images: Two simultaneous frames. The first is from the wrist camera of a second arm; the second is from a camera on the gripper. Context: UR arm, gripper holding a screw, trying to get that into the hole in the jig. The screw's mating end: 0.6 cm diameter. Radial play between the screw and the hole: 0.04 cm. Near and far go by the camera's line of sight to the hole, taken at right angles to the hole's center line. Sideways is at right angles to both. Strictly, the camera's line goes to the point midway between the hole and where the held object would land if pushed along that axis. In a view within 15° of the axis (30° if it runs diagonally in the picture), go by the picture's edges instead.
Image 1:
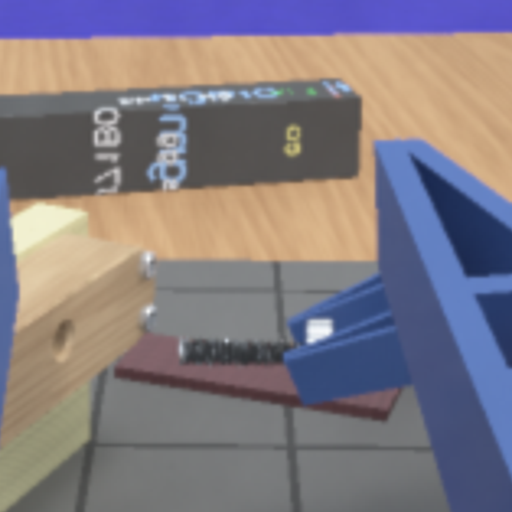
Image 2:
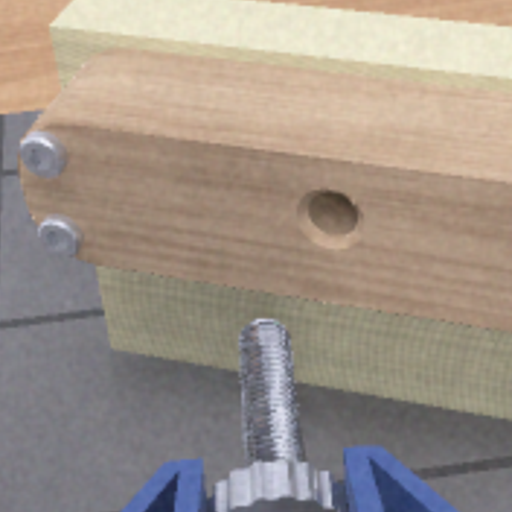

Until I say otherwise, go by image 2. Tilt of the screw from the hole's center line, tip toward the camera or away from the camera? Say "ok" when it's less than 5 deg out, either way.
Away
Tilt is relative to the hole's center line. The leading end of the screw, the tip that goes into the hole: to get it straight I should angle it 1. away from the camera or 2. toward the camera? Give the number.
2
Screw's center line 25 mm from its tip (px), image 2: (276, 498)
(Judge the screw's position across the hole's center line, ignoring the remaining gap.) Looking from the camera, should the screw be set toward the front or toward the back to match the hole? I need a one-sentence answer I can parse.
It should be set toward the back.
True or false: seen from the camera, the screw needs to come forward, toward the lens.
False
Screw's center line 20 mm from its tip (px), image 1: (276, 353)
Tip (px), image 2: (264, 337)
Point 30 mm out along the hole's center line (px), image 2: (258, 370)
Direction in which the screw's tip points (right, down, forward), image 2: [-0.07, -0.67, 0.74]
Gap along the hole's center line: 28 mm
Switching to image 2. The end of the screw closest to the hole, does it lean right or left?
It leans left.
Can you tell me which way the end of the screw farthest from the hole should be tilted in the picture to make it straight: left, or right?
Left
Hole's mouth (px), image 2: (330, 219)
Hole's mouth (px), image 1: (64, 340)
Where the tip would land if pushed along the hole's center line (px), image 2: (332, 199)
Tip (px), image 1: (180, 351)
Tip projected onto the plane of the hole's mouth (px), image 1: (64, 326)
